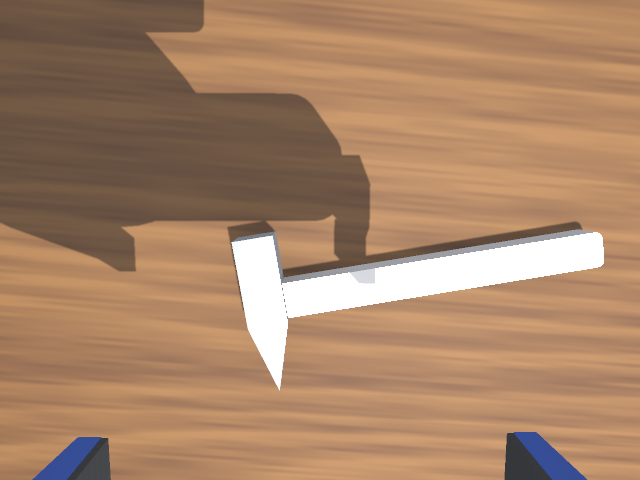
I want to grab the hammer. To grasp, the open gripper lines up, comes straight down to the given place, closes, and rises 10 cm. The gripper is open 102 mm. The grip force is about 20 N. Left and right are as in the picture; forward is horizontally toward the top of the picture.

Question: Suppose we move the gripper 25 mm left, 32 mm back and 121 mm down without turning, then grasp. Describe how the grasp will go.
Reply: It's held firmly, and lifts cleanly.

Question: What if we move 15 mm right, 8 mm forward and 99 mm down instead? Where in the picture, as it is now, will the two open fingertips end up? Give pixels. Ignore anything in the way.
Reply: [233, 319] and [446, 318]

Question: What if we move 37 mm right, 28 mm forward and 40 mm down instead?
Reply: [268, 313] and [564, 312]

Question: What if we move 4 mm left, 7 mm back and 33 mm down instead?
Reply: [143, 424] and [450, 420]

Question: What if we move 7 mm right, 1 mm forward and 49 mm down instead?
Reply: [189, 379] and [465, 376]

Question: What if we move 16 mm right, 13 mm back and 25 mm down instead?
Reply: [198, 453] and [517, 449]
